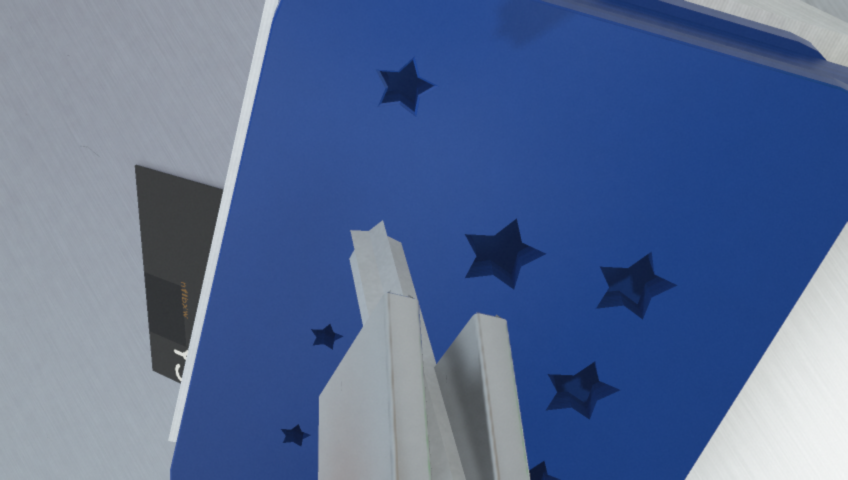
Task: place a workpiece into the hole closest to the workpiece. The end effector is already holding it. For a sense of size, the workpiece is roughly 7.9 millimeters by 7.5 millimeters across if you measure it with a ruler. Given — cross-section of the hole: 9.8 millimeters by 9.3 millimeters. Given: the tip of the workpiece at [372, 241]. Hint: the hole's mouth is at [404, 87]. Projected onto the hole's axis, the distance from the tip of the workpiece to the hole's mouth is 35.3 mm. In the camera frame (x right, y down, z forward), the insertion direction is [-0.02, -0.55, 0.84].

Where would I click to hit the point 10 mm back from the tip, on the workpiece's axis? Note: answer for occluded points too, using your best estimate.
[381, 280]
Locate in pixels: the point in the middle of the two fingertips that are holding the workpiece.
[408, 353]
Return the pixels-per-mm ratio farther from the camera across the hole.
5.4
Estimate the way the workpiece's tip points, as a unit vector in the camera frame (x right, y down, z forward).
[-0.17, -0.53, 0.83]
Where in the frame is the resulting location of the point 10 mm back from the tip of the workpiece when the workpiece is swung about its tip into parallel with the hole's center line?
[371, 281]
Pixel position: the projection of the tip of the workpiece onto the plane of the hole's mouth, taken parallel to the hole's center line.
[375, 131]
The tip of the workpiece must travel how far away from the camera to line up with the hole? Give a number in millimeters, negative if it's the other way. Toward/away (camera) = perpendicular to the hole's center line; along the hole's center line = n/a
-8
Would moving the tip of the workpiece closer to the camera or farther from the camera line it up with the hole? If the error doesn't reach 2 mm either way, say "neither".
closer
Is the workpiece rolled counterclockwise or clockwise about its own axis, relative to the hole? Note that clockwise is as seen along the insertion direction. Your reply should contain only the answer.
clockwise
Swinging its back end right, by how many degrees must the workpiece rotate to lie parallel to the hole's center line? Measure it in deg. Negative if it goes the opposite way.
-8
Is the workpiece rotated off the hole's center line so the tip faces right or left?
left
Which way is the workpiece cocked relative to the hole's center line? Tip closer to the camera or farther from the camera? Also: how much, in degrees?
1° farther
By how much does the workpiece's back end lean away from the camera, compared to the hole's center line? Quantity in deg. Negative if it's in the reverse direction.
-1
